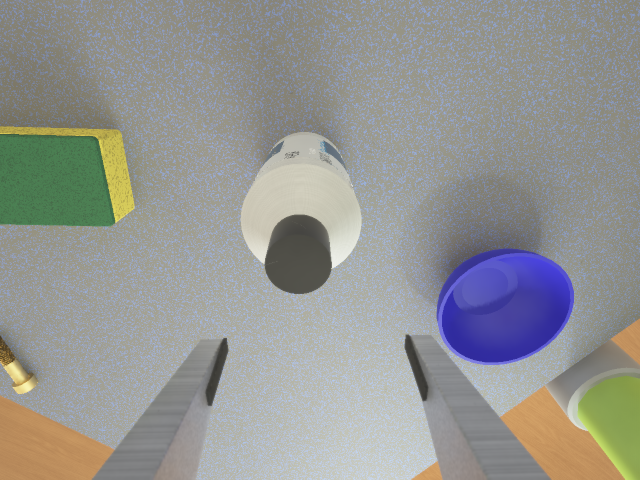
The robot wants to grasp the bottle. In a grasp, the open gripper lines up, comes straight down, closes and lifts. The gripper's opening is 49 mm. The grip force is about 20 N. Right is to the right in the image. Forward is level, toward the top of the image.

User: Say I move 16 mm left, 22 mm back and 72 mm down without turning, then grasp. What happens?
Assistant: A finger catches its edge, and pushes it aside.

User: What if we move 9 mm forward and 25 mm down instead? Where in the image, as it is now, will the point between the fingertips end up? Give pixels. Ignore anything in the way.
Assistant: (315, 269)

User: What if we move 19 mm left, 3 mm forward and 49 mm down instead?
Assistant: (266, 256)

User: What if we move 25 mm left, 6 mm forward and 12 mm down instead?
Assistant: (232, 301)

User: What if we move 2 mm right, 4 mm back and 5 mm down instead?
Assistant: (324, 340)

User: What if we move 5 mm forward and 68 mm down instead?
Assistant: (314, 232)

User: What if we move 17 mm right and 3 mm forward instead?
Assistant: (377, 332)

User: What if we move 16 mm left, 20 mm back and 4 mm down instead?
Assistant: (265, 386)

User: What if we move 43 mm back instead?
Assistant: (317, 448)
